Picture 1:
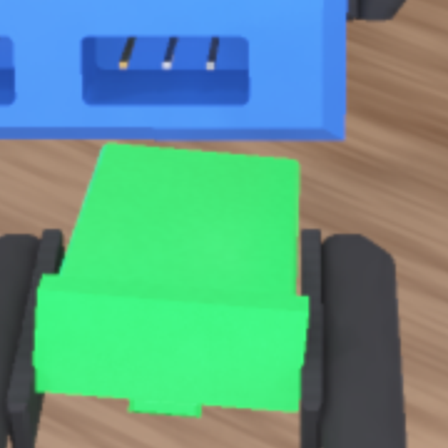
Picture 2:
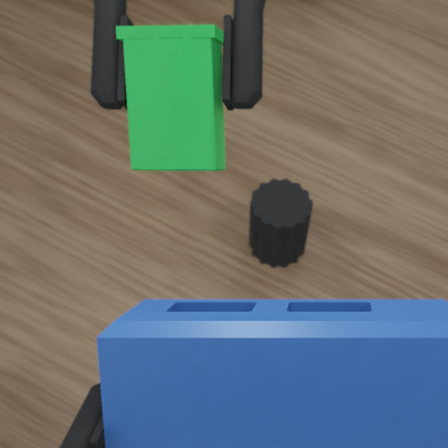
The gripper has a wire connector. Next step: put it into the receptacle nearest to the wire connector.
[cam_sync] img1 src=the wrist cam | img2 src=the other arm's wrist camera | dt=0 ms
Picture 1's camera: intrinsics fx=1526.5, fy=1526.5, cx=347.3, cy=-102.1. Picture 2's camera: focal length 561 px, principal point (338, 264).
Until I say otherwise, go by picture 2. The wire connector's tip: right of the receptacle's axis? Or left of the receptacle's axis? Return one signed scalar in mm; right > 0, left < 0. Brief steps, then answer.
Tip at (179, 170), receptacle at (212, 306)
Gap along the axis ≈ 25.6 mm
Pushed straight in, it lands at (186, 306)
Its miss has a component of 26.2 px left
Scale that way ≈ 5.41 px/mm
Offset = 26.2 / 5.41 = 4.8 mm
Final answer: -4.8
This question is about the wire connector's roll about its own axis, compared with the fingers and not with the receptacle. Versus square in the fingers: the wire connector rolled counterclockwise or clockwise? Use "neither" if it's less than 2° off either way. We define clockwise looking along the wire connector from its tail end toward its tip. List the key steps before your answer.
Across its tip, its midline runs from (138, 170) to (221, 170)
Square in the fingers, that would run from (136, 170) to (222, 170)
So it's rolled about 5° clockwise
Final answer: clockwise
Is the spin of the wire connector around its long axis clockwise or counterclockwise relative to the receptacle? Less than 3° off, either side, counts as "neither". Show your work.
Across its tip, its midline runs from (138, 170) to (221, 170)
Matched to the receptacle, that would run from (136, 170) to (222, 170)
So it's rolled about 5° clockwise
Final answer: clockwise
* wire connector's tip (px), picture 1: (198, 188)
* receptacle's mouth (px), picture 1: (165, 71)
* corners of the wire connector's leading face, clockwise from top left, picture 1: (102, 140), (300, 158), (293, 235), (97, 219)
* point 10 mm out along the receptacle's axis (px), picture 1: (155, 112)
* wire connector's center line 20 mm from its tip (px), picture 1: (175, 318)
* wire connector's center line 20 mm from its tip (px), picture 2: (174, 55)
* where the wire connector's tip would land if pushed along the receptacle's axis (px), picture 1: (218, 71)
